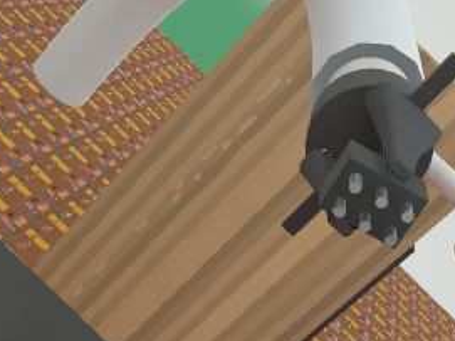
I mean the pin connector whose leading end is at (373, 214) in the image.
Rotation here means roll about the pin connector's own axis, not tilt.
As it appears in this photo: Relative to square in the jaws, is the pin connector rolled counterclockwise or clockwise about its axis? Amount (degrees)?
counterclockwise, 12.4°
